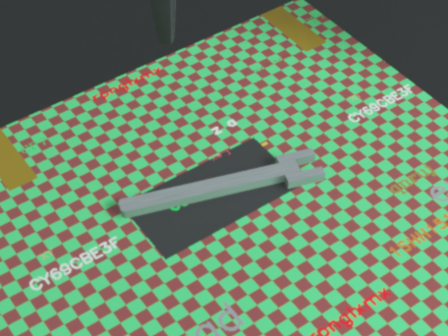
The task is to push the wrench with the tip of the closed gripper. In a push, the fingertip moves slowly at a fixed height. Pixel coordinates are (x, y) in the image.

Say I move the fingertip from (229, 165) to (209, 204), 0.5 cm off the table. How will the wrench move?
It slides, and turns counterclockwise by about 10° (seen from above).
